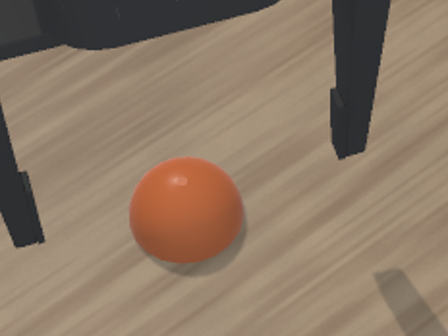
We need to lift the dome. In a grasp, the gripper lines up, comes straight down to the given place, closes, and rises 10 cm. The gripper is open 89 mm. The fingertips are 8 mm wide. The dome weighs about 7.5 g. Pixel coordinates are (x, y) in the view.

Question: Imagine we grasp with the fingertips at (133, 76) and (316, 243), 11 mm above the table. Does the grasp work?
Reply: No
